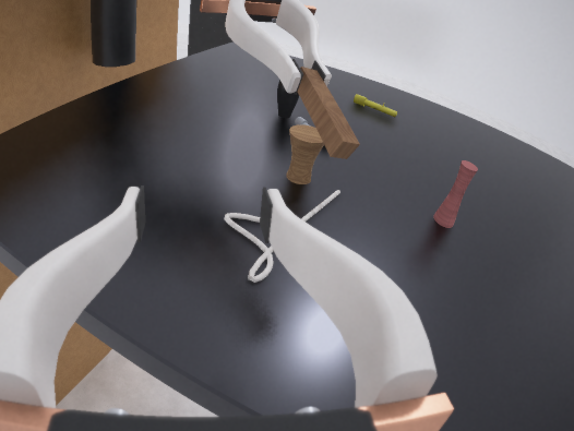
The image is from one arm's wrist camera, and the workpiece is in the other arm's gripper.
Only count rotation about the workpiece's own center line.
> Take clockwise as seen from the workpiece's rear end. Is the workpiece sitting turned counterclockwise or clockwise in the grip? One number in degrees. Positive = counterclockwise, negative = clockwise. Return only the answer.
12.0
